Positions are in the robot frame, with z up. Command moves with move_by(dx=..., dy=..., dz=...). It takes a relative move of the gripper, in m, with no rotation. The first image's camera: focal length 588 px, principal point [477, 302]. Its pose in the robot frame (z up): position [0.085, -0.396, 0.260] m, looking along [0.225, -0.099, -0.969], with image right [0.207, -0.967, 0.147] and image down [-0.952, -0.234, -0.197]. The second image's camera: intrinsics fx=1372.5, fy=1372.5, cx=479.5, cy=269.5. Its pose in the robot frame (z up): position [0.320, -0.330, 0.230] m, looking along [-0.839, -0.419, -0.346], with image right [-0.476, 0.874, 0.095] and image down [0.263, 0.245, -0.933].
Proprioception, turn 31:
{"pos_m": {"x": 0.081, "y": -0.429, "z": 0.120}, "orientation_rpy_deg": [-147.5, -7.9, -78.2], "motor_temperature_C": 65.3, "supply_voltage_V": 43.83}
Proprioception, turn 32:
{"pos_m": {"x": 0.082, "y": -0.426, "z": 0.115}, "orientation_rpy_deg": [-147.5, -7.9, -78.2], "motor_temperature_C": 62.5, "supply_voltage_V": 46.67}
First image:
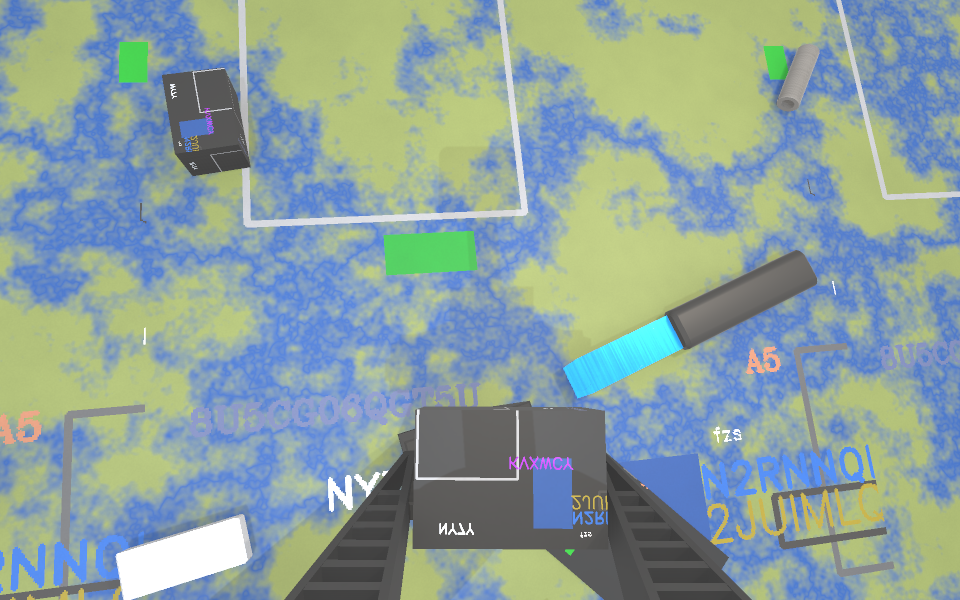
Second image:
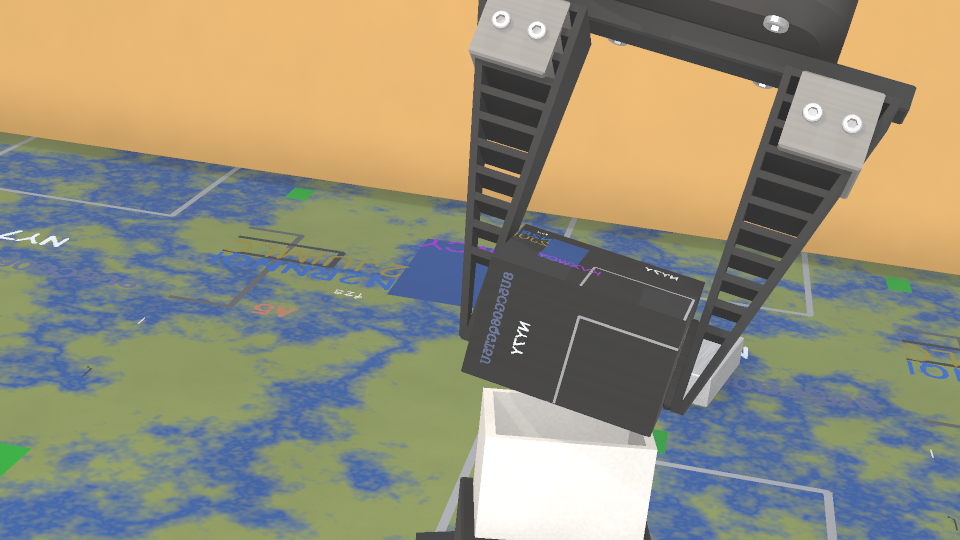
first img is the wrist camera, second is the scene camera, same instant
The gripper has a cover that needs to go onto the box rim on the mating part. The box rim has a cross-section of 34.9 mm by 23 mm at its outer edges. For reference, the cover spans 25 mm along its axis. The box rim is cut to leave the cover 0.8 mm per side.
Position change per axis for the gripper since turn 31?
{"x": 0.001, "y": 0.003, "z": -0.005}
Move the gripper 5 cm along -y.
move_by(dx=0.000, dy=-0.050, dz=0.000)
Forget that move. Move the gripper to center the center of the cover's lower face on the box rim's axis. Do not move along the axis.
move_by(dx=-0.003, dy=-0.001, dz=0.000)
